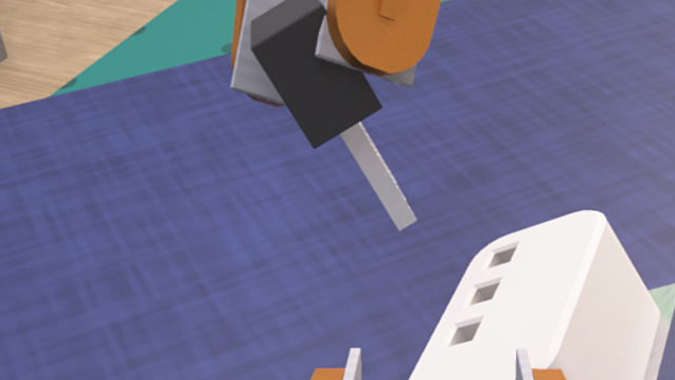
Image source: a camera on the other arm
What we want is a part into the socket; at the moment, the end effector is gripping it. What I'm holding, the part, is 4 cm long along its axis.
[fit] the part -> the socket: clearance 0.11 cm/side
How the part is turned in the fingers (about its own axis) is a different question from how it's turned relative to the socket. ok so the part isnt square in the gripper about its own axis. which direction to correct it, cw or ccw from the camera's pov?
ccw
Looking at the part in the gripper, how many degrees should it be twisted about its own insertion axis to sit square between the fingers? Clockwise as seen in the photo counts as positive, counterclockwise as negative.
-27.1°
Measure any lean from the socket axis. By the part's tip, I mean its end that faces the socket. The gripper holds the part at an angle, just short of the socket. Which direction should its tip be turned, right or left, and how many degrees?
Right, 3.2 degrees
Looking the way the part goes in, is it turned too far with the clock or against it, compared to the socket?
Against it
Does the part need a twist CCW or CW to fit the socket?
It needs a 35.5° twist CW.
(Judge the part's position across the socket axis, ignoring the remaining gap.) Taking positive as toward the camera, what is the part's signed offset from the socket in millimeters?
-3 mm
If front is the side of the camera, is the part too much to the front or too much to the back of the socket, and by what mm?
Too much to the back, 3 mm.
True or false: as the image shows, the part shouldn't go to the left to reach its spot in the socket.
True
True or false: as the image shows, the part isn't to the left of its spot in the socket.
False
